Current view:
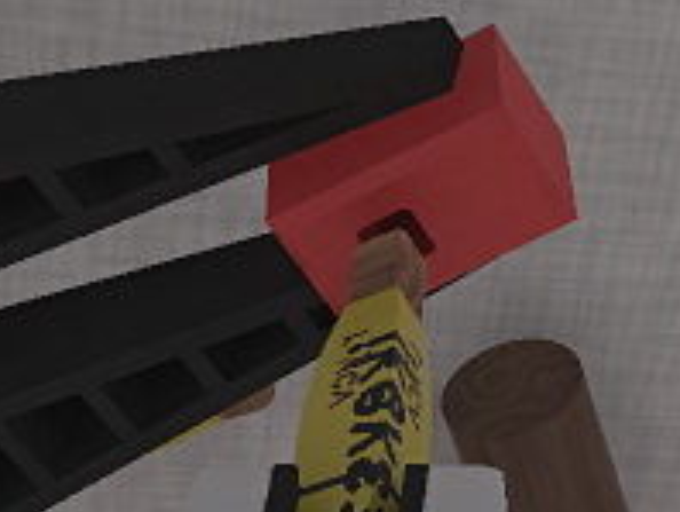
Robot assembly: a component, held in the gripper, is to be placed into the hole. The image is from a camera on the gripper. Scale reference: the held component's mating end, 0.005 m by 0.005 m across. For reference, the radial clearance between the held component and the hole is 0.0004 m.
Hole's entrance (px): x=396, y=241
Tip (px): x=394, y=243
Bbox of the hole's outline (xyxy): [353, 206, 438, 276]
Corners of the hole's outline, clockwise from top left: x=353, y=232, x=407, y=206, x=438, y=250, x=384, y=276
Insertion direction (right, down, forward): [-0.11, -0.53, 0.84]
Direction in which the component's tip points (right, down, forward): [0.00, -0.53, 0.85]
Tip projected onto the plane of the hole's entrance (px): x=394, y=241
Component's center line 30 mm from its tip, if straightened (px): x=401, y=463

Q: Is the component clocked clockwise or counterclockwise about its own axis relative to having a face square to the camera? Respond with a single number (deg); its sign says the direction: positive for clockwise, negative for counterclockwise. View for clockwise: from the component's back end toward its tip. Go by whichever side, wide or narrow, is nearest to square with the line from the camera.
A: -34

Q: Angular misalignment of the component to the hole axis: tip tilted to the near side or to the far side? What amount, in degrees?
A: 0°

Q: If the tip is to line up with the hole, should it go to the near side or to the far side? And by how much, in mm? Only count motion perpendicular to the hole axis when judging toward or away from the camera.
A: 0.0 mm
